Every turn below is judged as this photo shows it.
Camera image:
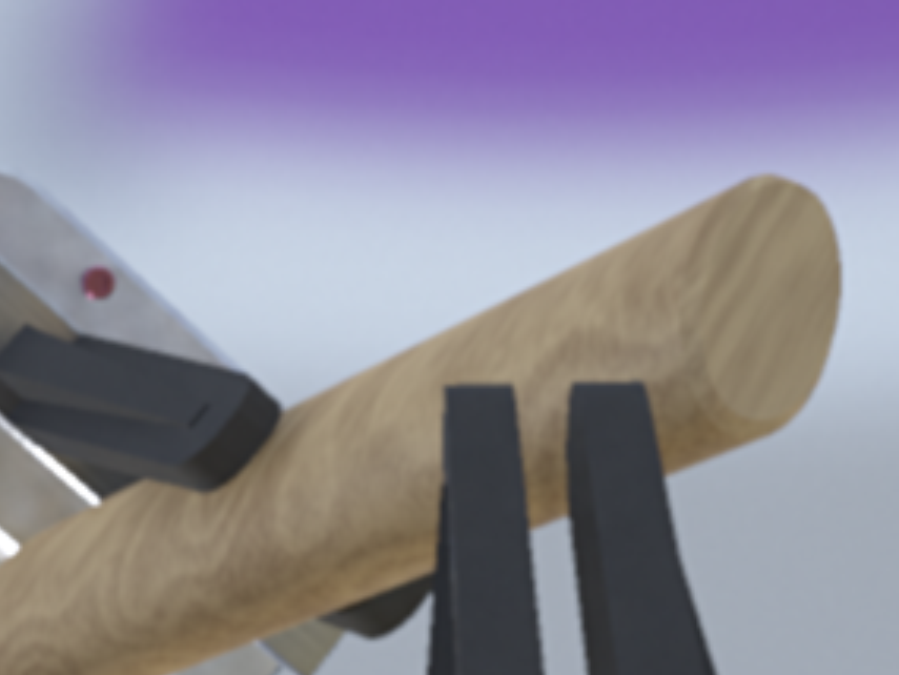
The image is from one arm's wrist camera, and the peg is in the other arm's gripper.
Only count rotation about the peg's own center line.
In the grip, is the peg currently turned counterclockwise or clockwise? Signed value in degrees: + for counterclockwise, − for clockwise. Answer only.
-13.2
